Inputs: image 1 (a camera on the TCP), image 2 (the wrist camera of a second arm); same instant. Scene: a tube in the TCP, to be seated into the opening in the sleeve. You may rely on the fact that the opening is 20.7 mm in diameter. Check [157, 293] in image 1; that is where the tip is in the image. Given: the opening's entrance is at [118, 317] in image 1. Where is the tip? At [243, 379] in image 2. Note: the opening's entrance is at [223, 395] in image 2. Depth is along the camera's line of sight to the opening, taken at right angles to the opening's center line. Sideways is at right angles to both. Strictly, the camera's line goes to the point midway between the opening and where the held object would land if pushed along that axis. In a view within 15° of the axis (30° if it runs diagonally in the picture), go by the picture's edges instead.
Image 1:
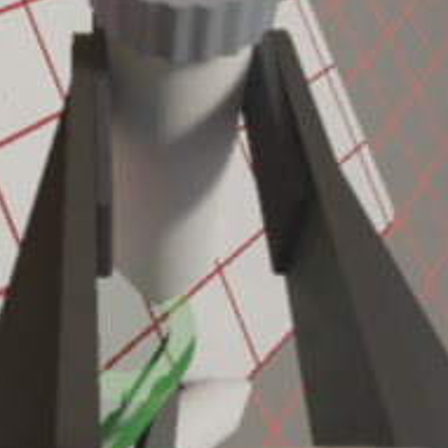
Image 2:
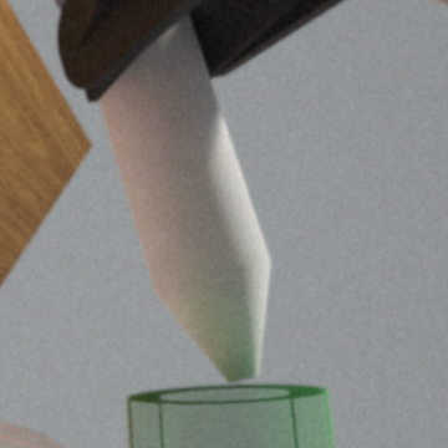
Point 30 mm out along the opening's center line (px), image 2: [208, 218]
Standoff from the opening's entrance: 0.3 cm
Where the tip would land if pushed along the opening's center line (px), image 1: [152, 301]
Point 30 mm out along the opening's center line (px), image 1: [163, 235]
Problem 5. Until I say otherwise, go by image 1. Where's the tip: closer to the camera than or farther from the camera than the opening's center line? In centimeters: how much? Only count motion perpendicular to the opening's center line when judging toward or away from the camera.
Farther, 0.7 cm
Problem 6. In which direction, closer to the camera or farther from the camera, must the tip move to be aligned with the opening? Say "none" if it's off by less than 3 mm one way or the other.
Closer
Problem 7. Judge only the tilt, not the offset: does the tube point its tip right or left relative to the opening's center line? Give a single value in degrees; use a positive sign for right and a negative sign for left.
13
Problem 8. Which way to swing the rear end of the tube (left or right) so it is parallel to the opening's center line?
Right
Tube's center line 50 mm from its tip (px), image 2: [159, 111]
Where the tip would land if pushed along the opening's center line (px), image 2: [245, 398]
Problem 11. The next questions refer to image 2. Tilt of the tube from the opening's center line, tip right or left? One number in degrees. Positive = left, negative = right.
-12
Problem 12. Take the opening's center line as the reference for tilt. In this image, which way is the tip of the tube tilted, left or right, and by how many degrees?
Right, 12 degrees
